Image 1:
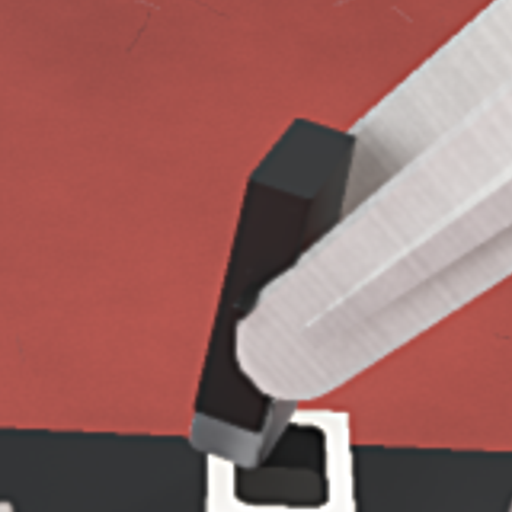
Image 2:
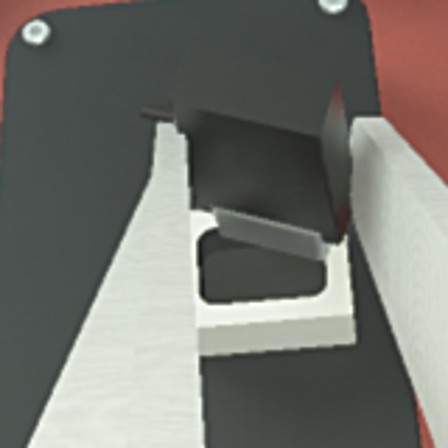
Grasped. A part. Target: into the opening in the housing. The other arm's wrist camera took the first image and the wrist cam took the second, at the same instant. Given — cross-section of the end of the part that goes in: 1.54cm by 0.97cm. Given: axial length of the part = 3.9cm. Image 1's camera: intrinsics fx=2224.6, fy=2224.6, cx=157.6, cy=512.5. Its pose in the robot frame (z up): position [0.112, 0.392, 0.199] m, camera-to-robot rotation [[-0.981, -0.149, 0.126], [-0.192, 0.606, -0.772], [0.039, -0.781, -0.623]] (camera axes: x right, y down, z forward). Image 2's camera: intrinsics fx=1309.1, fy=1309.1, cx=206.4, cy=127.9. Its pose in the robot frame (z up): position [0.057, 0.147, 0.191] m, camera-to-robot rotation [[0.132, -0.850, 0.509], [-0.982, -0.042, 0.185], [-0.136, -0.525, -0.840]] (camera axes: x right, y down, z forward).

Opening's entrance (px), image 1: x=280, y=464
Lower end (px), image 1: x=242, y=429
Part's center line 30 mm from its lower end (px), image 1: x=288, y=224
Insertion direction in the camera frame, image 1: [-0.04, 0.78, 0.62]
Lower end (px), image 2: x=281, y=217
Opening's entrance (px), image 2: x=261, y=261
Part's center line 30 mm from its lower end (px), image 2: x=260, y=123
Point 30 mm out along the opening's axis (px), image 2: x=234, y=148
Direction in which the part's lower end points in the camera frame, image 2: [0.13, 0.42, 0.90]
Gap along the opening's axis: 2.7 mm
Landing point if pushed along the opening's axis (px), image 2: x=282, y=226
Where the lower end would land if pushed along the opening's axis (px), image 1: x=240, y=446
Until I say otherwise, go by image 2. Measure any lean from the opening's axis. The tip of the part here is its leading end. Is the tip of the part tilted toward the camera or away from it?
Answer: away
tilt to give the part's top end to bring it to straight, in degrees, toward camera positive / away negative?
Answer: -7°
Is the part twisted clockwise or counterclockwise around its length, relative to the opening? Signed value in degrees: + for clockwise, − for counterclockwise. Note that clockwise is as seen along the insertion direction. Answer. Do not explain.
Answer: 20
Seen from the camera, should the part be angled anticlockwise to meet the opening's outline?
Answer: Yes
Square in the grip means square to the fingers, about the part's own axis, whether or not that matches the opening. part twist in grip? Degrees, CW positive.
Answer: +19°
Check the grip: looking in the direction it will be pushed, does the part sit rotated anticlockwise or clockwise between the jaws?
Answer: It sits rotated clockwise between the jaws.
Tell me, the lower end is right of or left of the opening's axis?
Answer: Right
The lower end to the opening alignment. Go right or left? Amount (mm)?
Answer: Left, 3.9 mm
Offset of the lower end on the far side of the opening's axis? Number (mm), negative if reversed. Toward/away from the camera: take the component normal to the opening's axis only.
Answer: 4.5
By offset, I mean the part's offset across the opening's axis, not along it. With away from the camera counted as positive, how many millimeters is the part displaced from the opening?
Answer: 4.5 mm
